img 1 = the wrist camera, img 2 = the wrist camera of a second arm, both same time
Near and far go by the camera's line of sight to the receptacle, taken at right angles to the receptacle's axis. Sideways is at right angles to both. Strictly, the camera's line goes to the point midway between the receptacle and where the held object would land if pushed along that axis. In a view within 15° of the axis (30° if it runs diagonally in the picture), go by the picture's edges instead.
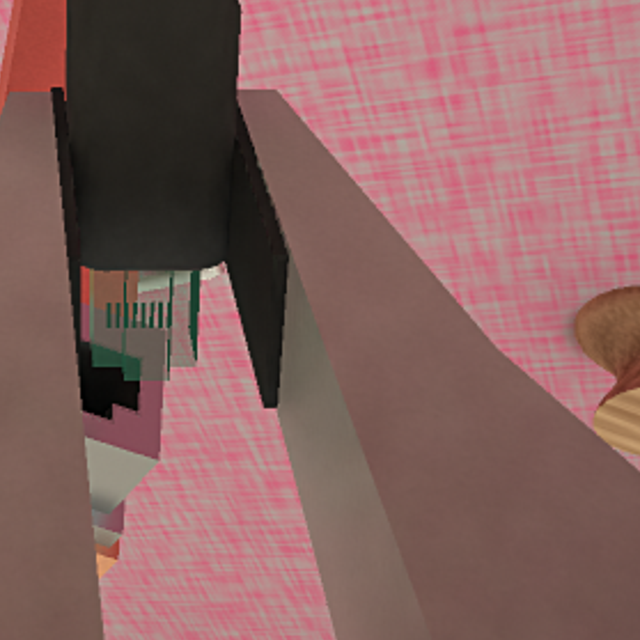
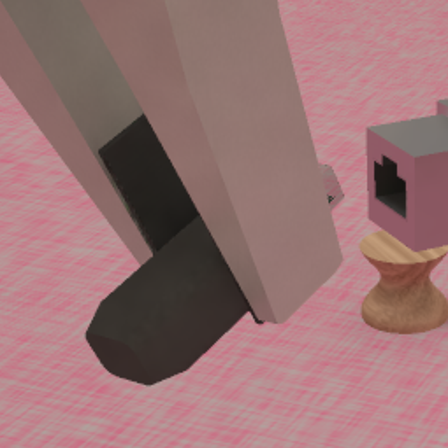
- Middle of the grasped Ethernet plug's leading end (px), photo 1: (141, 349)
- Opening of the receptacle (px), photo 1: (93, 370)
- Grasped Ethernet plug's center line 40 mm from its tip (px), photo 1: (150, 37)
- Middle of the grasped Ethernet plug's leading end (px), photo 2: (315, 177)
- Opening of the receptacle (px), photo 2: (390, 189)
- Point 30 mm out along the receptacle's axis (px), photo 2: (237, 219)
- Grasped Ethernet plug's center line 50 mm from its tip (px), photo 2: (121, 356)
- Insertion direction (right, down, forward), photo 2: [0.87, -0.27, 0.41]
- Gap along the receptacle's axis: 14.5 mm
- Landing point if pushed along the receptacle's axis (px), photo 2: (388, 163)
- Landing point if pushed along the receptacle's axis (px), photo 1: (95, 406)

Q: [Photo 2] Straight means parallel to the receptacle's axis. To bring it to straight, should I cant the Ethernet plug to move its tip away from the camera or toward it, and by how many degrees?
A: Tip toward the camera, 13°

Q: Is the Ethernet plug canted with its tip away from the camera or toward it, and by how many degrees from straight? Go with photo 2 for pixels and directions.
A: Tip away from the camera, 13°

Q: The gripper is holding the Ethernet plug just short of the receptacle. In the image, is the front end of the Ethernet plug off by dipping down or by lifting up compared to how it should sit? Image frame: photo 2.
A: up

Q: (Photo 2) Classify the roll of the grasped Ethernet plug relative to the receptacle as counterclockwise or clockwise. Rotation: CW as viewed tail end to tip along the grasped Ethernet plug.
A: Counterclockwise

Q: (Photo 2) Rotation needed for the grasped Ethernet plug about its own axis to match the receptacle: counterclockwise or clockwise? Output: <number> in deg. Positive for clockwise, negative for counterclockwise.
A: 5

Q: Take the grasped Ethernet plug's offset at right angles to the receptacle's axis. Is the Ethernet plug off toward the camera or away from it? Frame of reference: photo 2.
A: toward

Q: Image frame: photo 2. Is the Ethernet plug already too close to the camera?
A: Yes
